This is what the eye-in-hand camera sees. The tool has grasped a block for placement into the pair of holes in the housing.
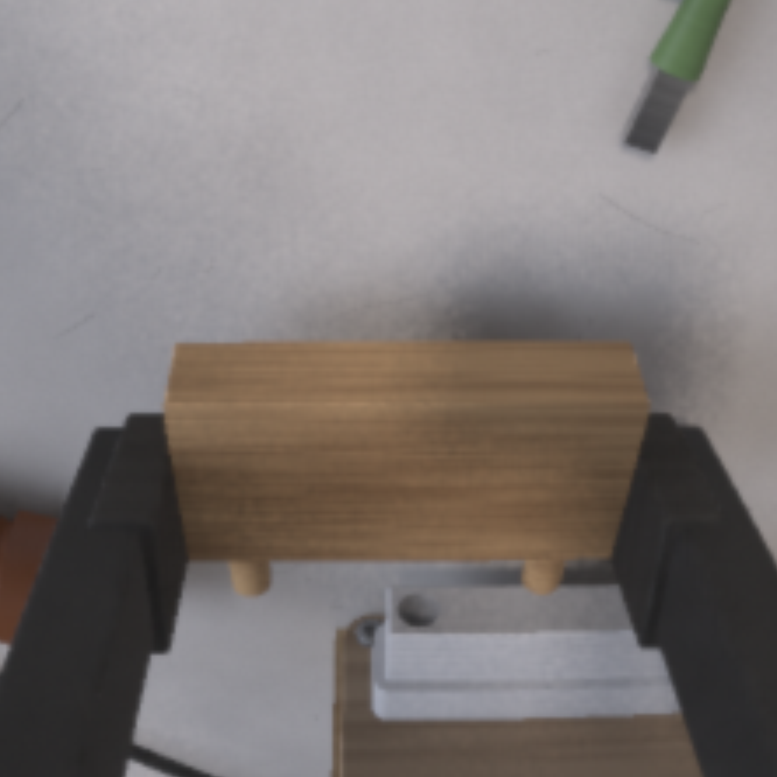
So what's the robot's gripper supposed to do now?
Shift the block 26.2 mm right and 5.7 mm away from the camera. Then slide it straight in.
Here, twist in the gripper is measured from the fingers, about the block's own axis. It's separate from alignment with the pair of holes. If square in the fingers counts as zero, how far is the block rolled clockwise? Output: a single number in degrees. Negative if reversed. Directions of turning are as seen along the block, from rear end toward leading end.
0
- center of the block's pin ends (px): (397, 583)
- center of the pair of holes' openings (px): (556, 609)
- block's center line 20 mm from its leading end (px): (401, 499)
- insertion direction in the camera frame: [0.00, 0.74, 0.68]
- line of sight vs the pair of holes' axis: 38 degrees
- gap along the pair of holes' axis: 8.2 mm
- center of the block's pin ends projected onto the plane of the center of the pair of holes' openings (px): (395, 613)
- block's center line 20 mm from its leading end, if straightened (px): (401, 499)
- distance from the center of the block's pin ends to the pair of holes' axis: 26.8 mm
